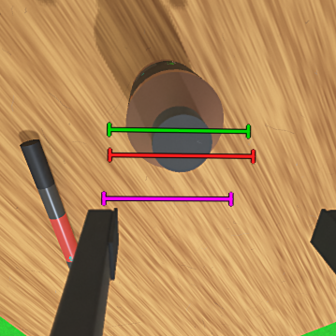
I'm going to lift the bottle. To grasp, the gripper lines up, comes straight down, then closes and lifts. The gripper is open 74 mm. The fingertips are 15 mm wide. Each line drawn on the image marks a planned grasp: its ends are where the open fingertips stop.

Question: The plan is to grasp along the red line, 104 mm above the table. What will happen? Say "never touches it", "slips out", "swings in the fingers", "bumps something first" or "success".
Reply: success
